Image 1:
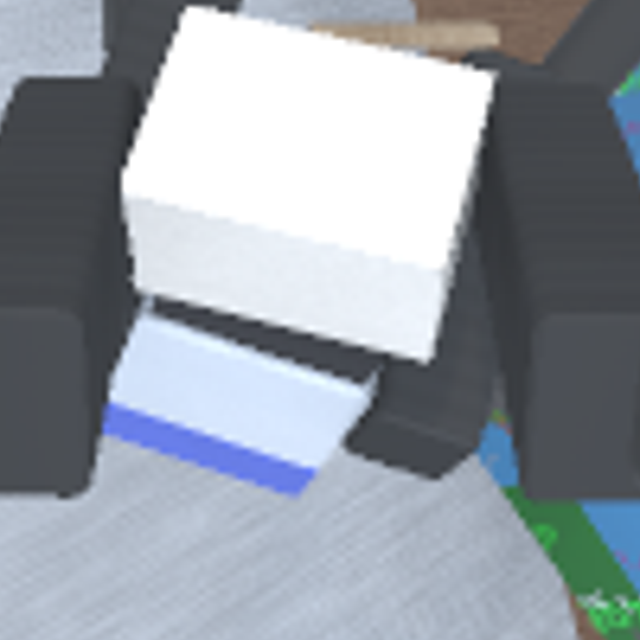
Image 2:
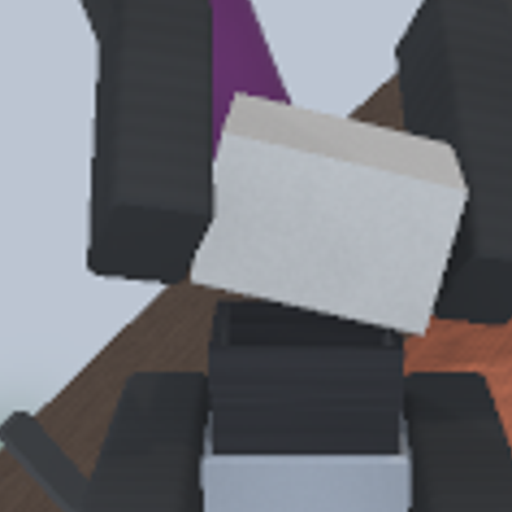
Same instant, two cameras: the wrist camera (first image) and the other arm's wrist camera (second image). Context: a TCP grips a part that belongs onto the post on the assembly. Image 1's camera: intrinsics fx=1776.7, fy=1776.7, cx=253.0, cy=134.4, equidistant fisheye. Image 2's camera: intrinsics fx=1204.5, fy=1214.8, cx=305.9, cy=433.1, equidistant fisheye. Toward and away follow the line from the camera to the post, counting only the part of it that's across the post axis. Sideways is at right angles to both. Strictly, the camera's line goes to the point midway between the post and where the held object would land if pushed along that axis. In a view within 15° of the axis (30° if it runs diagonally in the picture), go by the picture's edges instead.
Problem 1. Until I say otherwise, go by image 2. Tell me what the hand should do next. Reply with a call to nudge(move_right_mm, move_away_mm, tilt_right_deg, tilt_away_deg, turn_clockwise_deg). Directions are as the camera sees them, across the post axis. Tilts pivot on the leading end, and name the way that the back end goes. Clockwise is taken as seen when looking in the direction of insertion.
nudge(-0.3, -2.6, -14, 0, -1)
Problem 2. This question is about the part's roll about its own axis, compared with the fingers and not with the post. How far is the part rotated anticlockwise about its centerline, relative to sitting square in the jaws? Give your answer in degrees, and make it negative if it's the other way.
-15
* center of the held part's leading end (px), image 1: (309, 234)
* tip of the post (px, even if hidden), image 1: (307, 230)
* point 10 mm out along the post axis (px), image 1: (335, 181)
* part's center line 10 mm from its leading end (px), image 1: (309, 174)
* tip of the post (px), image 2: (306, 323)
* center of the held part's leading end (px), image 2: (308, 278)
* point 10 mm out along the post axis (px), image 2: (306, 238)
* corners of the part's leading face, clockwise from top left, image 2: (205, 226), (413, 274), (423, 337), (189, 283)
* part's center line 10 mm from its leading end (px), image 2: (330, 195)
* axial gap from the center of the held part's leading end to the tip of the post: 4.4 mm
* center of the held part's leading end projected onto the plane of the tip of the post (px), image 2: (308, 314)
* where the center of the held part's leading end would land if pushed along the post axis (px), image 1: (297, 255)
